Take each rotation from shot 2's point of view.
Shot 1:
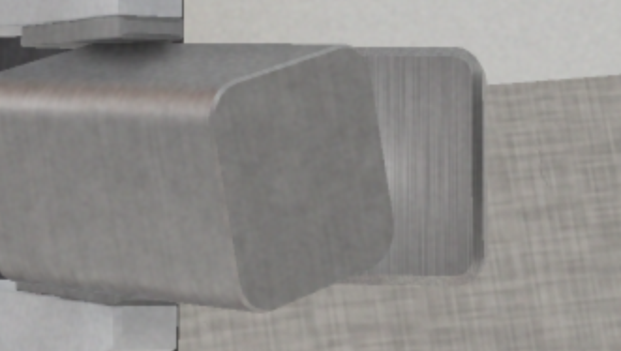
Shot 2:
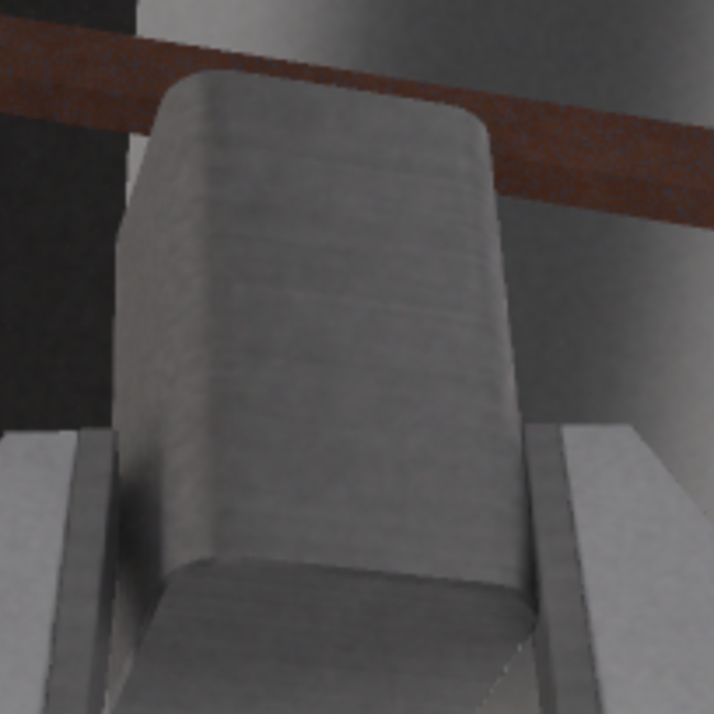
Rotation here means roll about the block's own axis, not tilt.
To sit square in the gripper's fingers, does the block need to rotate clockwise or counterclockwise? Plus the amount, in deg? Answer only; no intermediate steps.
16° counterclockwise
